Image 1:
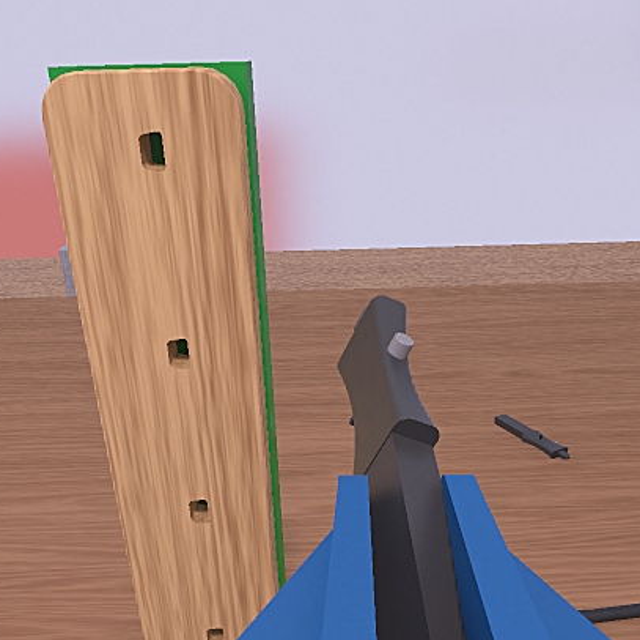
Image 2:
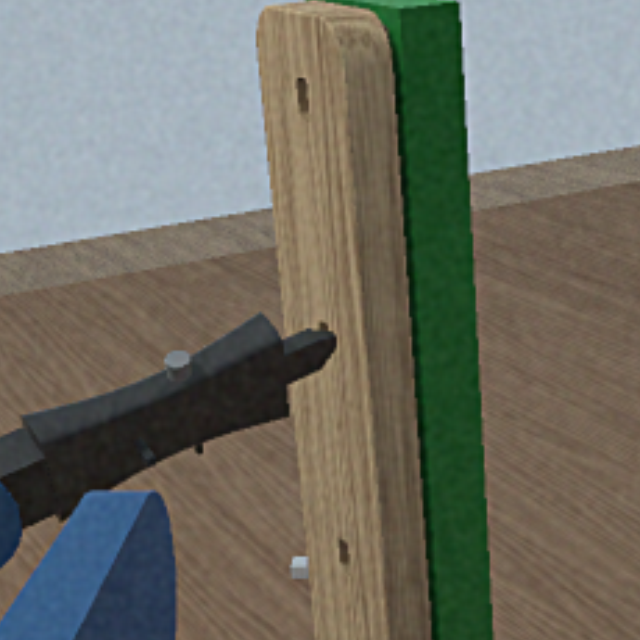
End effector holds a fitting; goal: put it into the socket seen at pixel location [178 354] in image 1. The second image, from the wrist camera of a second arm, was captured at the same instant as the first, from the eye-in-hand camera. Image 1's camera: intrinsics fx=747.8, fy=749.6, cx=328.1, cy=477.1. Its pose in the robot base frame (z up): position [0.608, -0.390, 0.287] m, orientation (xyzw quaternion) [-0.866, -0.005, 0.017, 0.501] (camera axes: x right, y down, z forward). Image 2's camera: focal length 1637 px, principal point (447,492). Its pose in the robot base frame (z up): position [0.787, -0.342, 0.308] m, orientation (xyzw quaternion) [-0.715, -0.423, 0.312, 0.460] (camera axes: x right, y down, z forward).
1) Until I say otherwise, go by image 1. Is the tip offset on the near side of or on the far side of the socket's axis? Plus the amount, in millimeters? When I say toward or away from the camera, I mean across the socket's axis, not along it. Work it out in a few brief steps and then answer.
Image 1: tip at (366,312), socket at (178,354)
Image 2: tip at (333,339), socket at (324,340)
Let g be the gap along the axis, d the offset away from image 1's camera, and s the offset to the right in image 1
s ≈ 28.6 mm
In image 1 it looks -20.7 mm out along the axis: 0.41 g + 0.88 d - 0.23 s = -20.7
In image 2 it looks -1.1 mm out along the axis: 0.94 g + 0.21 d - 0.27 s = -1.1
Solving: g = 11.9 mm, d = -21.6 mm
So: near side, 21.6 mm

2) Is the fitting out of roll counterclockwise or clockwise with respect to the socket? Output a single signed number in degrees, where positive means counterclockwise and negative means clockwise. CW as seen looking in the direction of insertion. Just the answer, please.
-26

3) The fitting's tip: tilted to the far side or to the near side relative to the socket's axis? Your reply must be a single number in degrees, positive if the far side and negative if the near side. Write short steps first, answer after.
Tip at (366,312)
50 mm back along its center line: (406,537)
If it were straight, that would be at (375,463)
The difference has a component of 67.6 px to the far side
At about 8.27 px/mm, that's 67.6 / 8.27 = 8.2 mm
Its back end leans asin(8.2 / 50) = 9° that way, so its tip points to the near side
So: -9

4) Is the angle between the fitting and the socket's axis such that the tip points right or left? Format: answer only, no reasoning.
left
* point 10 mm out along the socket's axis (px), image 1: (166,375)
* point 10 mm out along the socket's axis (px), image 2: (259,353)
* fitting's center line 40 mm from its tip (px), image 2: (26,476)
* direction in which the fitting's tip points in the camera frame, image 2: [0.83, -0.42, 0.37]
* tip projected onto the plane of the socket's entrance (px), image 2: (423,321)
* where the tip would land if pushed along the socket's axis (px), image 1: (365,291)
